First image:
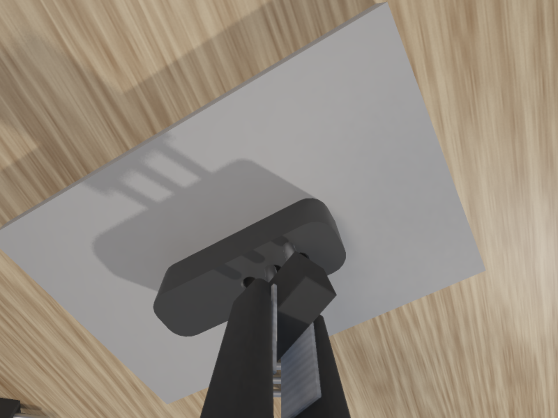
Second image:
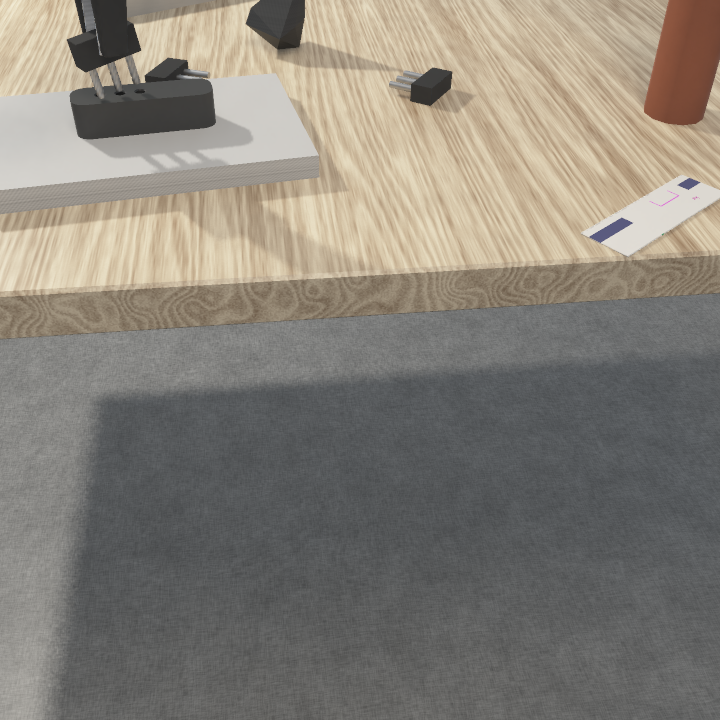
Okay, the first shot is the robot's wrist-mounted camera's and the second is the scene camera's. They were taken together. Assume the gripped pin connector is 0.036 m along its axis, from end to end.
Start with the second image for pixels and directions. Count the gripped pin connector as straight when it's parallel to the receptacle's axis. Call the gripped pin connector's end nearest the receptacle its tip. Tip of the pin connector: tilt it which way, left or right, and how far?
8° to the left
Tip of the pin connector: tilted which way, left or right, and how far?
8° to the right
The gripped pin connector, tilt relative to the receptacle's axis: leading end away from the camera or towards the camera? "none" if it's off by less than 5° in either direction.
none
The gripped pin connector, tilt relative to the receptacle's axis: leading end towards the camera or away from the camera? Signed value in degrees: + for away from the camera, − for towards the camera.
1
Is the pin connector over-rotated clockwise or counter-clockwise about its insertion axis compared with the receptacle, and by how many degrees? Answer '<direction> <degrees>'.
counter-clockwise 23
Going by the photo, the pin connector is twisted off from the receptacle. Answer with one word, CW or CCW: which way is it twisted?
CCW
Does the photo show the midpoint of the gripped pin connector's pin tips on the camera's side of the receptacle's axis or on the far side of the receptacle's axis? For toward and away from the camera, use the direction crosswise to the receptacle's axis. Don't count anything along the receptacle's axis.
camera's side
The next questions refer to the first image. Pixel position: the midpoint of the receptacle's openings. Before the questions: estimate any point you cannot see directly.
(274, 271)
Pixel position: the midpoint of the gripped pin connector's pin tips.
(270, 269)
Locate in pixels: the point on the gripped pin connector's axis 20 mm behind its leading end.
(277, 298)
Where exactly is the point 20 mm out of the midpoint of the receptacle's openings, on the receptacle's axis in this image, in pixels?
(275, 304)
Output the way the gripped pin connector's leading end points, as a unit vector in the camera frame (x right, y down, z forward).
[-0.15, -0.37, 0.92]
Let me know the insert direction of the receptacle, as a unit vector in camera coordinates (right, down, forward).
[-0.03, -0.45, 0.89]
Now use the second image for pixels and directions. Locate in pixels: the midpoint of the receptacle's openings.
(120, 92)
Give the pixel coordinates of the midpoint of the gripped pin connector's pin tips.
(119, 89)
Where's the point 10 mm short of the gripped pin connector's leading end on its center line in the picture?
(114, 74)
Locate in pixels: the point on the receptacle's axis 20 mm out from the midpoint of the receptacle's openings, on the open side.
(114, 60)
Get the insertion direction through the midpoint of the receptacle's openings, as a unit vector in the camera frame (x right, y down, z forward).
[-0.02, 0.76, 0.65]
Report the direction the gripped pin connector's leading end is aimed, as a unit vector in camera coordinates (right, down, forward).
[0.11, 0.72, 0.69]
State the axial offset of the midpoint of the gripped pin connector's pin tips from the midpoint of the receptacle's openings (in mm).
3.6
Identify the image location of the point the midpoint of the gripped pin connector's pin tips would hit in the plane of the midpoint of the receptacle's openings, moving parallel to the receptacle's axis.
(120, 95)
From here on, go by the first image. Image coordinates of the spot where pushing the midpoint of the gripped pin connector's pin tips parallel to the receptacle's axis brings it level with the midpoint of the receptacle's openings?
(270, 264)
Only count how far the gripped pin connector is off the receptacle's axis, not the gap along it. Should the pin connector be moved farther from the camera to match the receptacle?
Yes
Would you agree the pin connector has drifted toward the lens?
Yes
